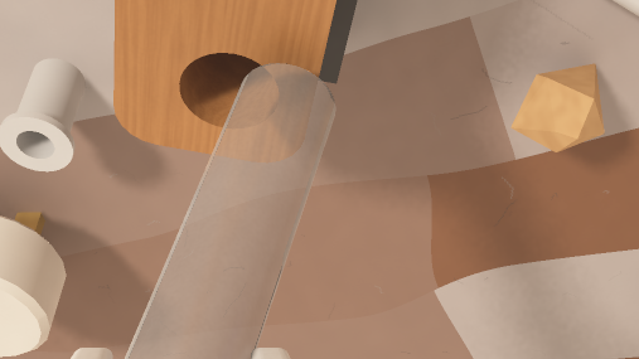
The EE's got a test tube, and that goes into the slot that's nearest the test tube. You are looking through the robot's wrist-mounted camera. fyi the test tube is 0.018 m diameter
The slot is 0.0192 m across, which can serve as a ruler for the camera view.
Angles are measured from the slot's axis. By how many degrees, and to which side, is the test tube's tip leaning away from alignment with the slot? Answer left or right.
8 degrees, right
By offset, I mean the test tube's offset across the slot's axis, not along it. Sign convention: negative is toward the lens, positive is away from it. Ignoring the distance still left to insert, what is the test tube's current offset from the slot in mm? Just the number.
-5.9
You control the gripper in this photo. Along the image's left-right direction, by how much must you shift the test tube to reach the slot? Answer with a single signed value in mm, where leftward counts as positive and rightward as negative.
+11.2 mm
